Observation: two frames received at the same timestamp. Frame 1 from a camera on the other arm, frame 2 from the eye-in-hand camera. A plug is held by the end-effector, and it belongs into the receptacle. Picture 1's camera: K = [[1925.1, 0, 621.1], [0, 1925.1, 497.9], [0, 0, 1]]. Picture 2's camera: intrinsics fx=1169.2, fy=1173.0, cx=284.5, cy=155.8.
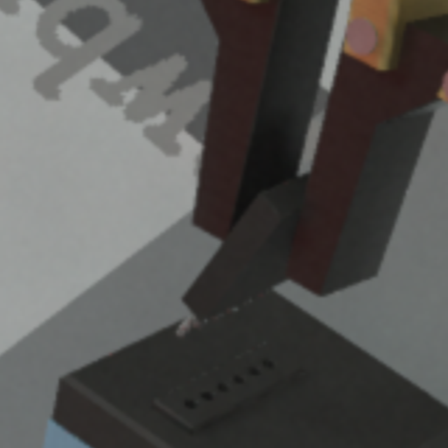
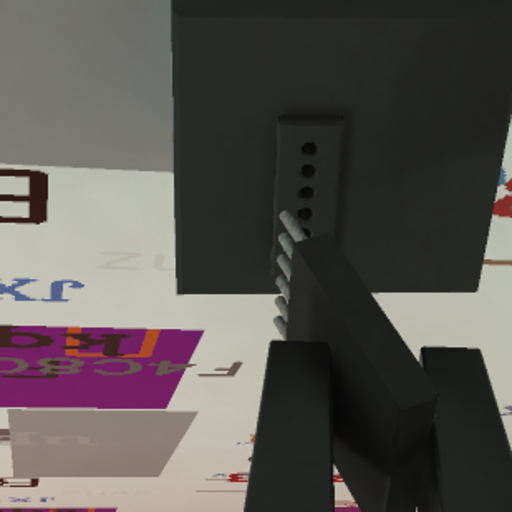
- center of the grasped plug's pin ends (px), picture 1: (222, 312)
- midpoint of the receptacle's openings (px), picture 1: (231, 382)
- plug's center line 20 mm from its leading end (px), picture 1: (283, 232)
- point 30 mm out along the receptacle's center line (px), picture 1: (273, 216)
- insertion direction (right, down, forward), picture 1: [-0.31, 0.75, 0.59]
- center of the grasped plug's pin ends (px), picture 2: (281, 269)
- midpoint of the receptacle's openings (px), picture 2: (306, 204)
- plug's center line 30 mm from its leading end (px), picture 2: (399, 457)
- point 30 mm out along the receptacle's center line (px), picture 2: (325, 379)
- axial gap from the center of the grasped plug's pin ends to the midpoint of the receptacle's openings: 0.0112 m
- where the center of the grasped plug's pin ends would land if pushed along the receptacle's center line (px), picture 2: (276, 210)
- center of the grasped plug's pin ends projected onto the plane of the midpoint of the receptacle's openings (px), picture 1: (207, 372)
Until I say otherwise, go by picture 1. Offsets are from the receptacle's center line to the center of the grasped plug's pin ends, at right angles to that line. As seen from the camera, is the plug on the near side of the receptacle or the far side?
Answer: far
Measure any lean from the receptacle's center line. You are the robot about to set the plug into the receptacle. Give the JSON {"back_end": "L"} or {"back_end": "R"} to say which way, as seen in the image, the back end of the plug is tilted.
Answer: {"back_end": "R"}
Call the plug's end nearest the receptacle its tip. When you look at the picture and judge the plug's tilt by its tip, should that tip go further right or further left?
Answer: The tip should go further right.
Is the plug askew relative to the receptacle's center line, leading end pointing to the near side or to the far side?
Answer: far side
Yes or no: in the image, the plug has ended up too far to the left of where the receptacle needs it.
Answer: Yes
